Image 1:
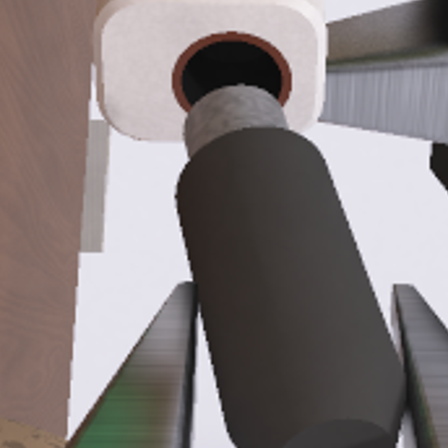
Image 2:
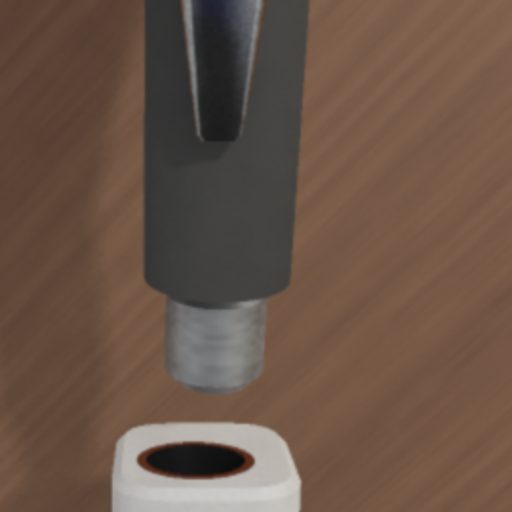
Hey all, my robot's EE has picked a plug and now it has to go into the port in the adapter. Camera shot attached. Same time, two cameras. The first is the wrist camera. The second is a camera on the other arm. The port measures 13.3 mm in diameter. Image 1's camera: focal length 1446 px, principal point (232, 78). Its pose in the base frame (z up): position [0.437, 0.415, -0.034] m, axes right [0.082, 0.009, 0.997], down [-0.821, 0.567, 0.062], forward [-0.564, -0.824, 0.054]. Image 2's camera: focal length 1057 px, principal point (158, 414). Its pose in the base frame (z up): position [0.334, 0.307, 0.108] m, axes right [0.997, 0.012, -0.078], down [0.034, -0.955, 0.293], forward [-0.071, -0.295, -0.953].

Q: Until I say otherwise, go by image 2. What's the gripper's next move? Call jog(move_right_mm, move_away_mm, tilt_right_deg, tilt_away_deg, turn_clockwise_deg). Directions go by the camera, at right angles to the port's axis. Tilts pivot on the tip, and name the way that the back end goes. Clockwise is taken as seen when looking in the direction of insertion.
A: jog(-2.2, 0.0, -1, 11, 0)
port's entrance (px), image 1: (231, 82)
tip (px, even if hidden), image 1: (231, 118)
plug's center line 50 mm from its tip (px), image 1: (322, 423)
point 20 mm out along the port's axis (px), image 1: (230, 178)
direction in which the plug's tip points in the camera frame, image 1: [-0.17, -0.56, 0.81]
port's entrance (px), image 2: (195, 459)
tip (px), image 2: (213, 379)
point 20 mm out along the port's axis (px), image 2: (197, 310)
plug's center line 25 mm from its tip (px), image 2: (220, 188)
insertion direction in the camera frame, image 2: [0.00, 0.96, 0.28]
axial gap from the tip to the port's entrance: 10.9 mm
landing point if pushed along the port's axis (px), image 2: (212, 459)
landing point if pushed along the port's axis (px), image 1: (232, 68)
